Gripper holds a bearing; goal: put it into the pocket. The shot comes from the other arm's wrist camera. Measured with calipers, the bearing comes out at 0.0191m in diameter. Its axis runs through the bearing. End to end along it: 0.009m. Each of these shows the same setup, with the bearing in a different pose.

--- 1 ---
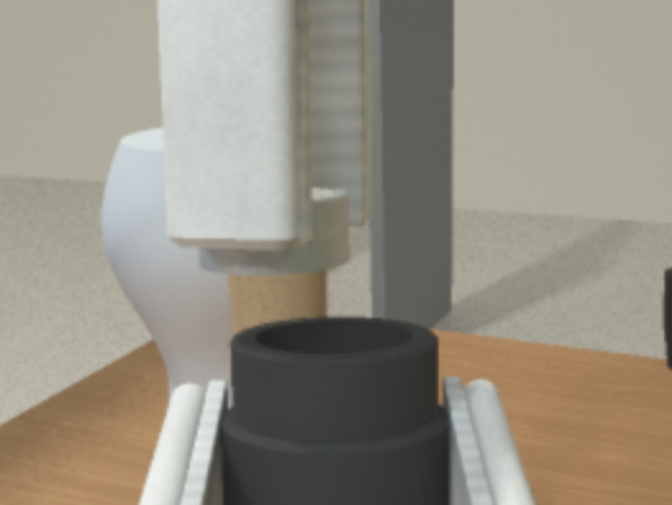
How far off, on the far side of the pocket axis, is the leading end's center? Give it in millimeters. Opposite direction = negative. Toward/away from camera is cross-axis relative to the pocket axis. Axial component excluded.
3.8
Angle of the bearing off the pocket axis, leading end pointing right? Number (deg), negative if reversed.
1
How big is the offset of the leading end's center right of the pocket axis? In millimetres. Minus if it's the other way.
-7.3
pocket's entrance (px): (334, 335)
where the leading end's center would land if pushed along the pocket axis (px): (276, 330)
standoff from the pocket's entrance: 9.0 mm

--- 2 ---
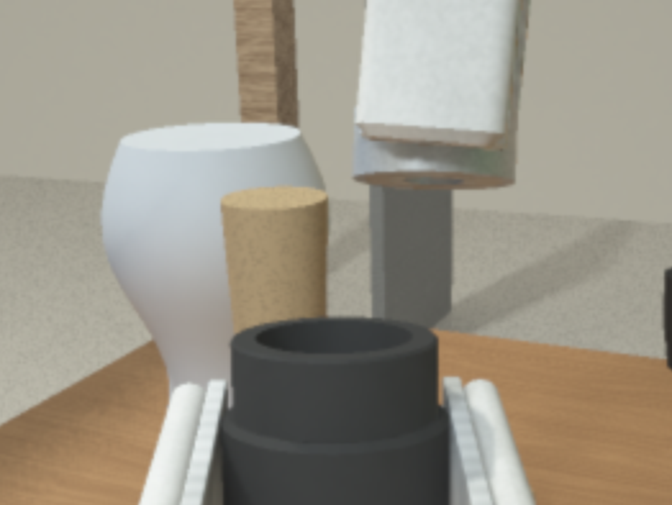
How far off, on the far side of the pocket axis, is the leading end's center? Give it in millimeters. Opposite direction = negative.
-3.0
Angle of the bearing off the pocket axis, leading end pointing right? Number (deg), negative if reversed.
-2
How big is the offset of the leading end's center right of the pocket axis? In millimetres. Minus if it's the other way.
12.0
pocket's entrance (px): (334, 335)
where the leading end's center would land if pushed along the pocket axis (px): (432, 340)
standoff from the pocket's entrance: 19.2 mm

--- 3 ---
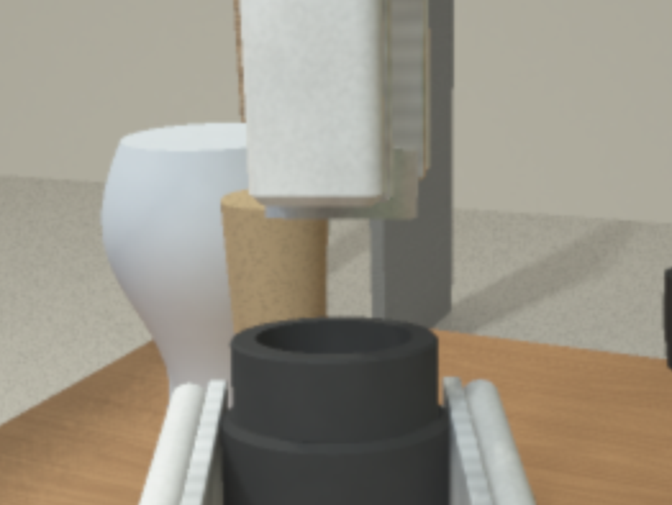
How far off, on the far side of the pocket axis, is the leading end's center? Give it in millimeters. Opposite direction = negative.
3.6
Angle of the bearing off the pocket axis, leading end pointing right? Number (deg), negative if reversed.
-1
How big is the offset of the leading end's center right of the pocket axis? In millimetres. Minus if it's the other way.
1.0
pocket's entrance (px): (334, 335)
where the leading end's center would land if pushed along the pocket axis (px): (342, 329)
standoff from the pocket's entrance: 14.4 mm

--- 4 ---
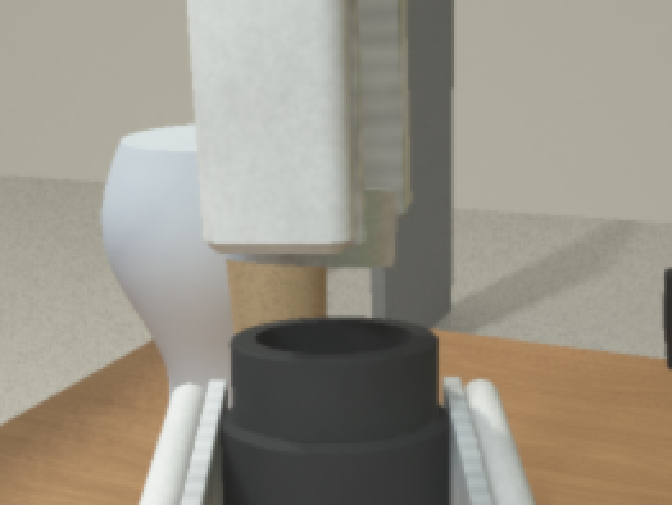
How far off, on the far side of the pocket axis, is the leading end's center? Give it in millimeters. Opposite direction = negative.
-9.3
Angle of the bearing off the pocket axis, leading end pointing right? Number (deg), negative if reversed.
-3
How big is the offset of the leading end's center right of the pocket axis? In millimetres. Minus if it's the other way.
-2.8
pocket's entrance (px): (334, 335)
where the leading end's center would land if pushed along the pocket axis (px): (311, 353)
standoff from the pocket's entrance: 10.7 mm

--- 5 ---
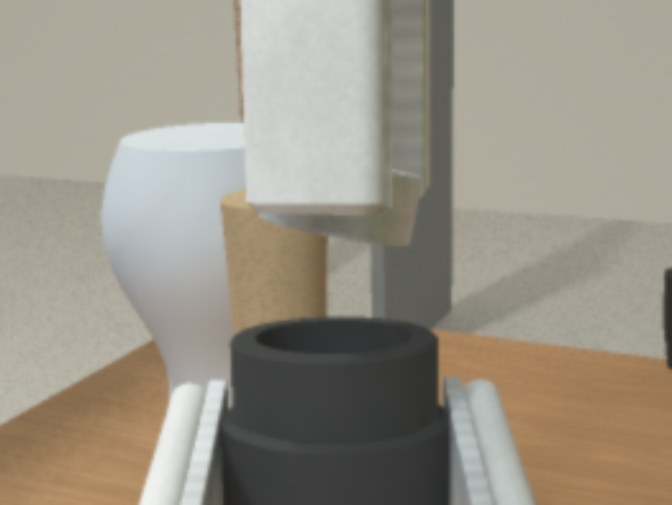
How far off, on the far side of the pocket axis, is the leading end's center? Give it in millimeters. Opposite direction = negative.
2.4
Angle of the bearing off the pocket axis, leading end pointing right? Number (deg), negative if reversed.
-12
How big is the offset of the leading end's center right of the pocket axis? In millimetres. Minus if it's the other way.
0.2
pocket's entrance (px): (334, 335)
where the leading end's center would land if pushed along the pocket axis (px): (335, 331)
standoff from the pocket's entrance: 13.0 mm
